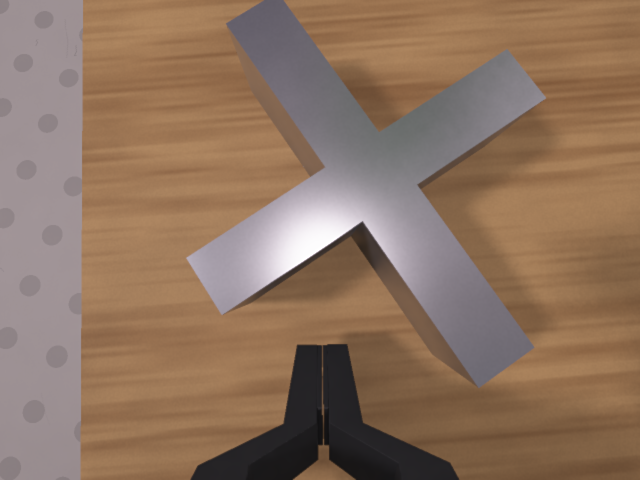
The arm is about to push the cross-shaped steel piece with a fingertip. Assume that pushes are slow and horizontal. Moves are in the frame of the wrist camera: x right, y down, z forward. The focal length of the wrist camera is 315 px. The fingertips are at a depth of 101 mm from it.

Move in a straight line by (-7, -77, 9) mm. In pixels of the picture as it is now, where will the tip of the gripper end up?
(302, 131)

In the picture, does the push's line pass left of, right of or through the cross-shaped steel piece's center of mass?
Left of it

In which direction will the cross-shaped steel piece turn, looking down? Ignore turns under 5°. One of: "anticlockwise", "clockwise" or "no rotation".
clockwise

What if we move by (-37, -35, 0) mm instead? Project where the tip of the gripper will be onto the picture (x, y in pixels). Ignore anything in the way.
(207, 254)

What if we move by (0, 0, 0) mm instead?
(321, 363)

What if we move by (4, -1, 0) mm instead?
(335, 362)
